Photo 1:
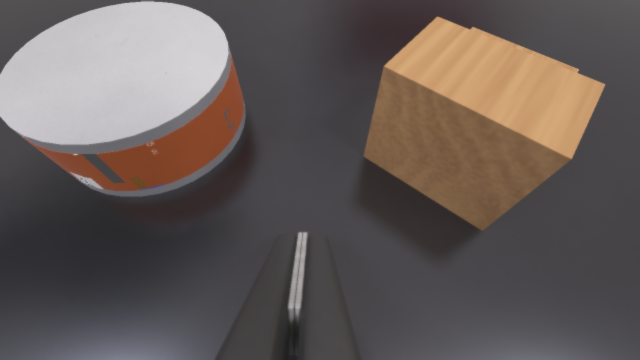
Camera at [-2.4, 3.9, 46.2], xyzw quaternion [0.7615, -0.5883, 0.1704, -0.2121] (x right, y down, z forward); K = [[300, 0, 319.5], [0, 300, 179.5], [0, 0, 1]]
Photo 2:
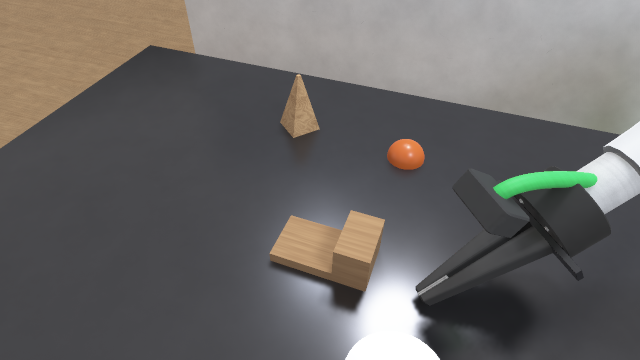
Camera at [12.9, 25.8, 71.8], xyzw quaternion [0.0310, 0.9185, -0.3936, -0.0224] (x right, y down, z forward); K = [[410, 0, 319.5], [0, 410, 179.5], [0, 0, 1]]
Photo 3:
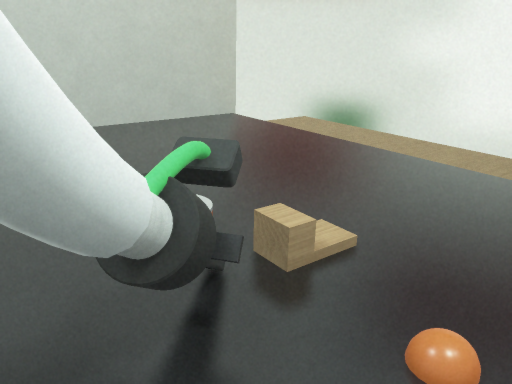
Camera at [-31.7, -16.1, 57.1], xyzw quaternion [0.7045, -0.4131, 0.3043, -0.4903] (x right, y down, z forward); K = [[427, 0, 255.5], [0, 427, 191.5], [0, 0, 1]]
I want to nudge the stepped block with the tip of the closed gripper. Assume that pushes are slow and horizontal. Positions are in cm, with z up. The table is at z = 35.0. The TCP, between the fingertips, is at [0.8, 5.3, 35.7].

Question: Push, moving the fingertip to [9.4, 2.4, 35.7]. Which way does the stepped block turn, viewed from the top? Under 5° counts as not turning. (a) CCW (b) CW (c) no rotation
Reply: b

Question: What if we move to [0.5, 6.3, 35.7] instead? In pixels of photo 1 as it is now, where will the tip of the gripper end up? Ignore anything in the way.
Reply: [272, 253]
